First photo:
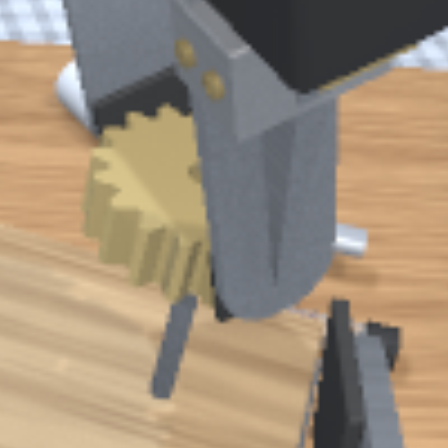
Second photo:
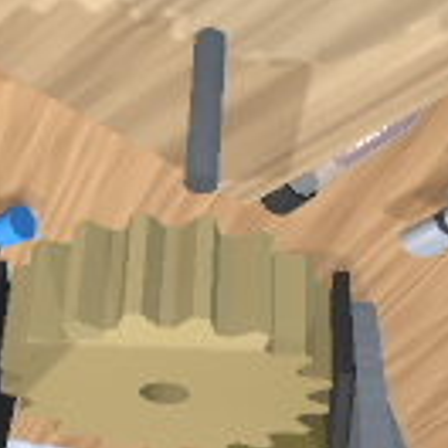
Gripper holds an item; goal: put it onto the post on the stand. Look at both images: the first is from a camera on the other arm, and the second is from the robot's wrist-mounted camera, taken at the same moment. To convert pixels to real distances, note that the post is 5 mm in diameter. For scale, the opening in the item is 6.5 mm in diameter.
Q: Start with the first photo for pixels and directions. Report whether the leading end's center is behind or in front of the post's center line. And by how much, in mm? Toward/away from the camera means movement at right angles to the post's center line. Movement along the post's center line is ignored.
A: In front, 5.7 mm
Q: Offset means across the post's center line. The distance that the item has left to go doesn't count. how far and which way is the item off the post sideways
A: 2.6 mm left
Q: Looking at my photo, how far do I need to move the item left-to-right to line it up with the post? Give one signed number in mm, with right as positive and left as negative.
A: +2.6 mm
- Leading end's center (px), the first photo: (190, 229)
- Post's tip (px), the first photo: (186, 297)
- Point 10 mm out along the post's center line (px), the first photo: (195, 262)
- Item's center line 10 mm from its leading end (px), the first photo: (201, 189)
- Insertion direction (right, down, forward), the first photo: [-0.13, 0.75, 0.65]
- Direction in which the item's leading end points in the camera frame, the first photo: [-0.13, 0.75, 0.64]
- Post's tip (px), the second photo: (200, 184)
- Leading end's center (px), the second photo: (171, 299)
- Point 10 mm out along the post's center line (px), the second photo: (197, 242)
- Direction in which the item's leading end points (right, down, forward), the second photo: [0.06, -0.84, 0.54]
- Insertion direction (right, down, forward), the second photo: [0.07, -0.83, 0.55]
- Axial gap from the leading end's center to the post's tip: 22.7 mm
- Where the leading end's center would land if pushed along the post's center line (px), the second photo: (181, 161)
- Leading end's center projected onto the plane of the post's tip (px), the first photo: (168, 312)
